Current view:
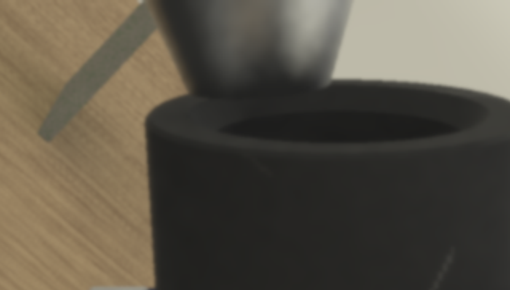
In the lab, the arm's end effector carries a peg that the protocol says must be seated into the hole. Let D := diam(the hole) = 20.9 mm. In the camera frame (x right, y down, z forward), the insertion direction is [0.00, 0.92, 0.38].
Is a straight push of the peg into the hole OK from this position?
No. Swing the peg's back end 3° to the right, pivoting on its leading end. Move the peg 6.5 mm to the right and 0.6 mm away from the viewer. Then slide it straight in.
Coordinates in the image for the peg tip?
[259, 86]
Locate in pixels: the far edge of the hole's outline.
[335, 88]
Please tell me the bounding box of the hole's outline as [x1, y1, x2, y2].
[212, 88, 465, 137]
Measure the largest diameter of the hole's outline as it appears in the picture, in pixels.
253
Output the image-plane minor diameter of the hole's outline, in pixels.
49
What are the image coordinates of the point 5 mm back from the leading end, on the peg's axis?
[253, 22]
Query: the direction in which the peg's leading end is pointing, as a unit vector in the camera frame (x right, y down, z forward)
[0.05, 0.92, 0.38]
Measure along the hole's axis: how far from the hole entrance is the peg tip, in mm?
2.2 mm
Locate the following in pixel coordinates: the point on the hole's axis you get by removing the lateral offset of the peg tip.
[338, 84]
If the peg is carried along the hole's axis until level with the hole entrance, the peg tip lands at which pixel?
[259, 112]
